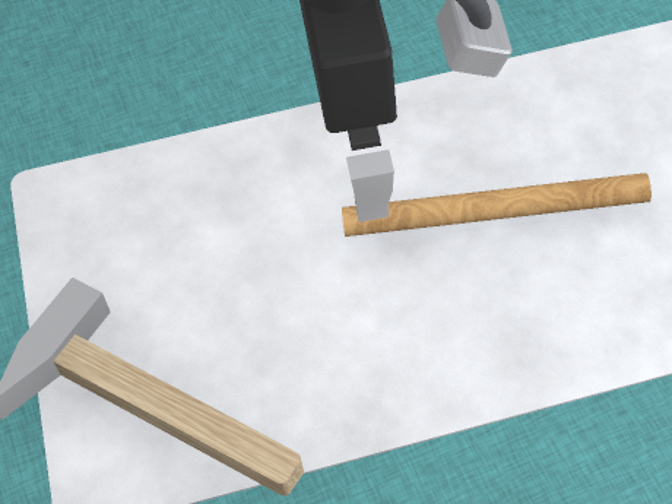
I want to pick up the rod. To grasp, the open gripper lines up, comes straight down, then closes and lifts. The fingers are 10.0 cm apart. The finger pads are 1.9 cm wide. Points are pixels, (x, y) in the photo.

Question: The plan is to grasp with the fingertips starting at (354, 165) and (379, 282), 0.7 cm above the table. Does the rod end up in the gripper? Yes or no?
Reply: Yes
